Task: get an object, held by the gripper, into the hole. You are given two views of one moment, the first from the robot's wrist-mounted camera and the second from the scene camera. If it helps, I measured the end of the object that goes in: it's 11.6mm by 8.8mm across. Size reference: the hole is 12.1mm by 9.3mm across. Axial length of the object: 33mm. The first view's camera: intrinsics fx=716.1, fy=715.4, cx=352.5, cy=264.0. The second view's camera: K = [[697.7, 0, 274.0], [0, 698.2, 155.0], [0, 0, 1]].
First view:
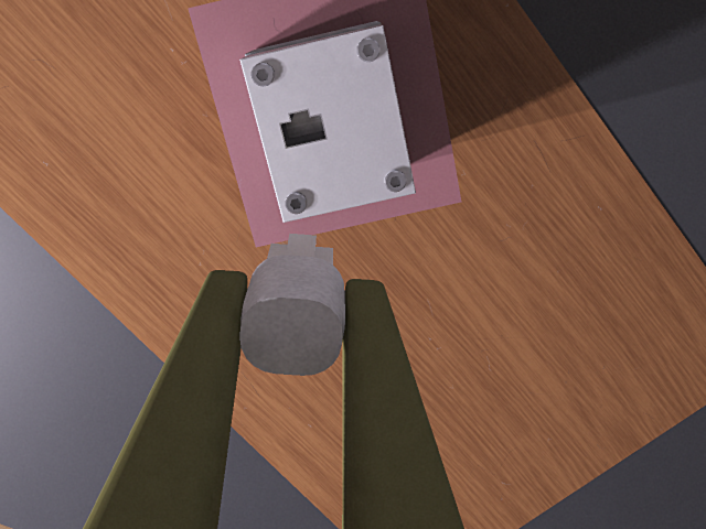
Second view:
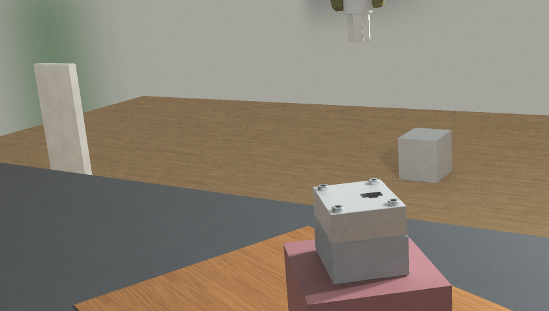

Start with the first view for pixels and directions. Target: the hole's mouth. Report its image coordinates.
(303, 131)

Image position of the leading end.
(301, 261)

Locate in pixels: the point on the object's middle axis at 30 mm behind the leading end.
(292, 328)

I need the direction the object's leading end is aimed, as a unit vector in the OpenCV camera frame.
[-0.02, -0.34, 0.94]

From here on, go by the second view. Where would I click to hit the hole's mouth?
(371, 194)

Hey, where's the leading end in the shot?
(359, 40)

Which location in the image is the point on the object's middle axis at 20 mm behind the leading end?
(357, 4)

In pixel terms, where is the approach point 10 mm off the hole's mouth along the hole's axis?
(370, 178)

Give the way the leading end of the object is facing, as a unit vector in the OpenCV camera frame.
[0.07, 0.96, 0.26]

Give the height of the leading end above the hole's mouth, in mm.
86.5 mm

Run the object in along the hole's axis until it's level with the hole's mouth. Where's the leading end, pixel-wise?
(365, 189)

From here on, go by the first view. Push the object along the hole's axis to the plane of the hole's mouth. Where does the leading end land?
(313, 166)

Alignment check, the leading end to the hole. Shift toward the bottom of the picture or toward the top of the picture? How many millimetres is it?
Up, 10.5 mm

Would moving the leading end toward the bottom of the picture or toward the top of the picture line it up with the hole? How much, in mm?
Up, 10.5 mm

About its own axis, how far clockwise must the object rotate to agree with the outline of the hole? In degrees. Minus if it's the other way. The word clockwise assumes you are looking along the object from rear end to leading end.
-18

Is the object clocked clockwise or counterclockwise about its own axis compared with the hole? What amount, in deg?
Clockwise, 18 degrees

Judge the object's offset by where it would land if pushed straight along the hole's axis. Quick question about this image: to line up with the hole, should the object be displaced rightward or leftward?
It should be displaced leftward.

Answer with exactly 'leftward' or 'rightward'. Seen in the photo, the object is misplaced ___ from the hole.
rightward

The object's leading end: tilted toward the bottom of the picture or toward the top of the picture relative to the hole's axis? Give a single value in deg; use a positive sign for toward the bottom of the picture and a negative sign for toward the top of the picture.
0

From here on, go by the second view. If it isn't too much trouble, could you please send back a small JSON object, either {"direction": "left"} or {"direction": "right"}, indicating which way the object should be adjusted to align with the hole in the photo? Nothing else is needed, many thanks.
{"direction": "right"}

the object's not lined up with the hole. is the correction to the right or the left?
to the right
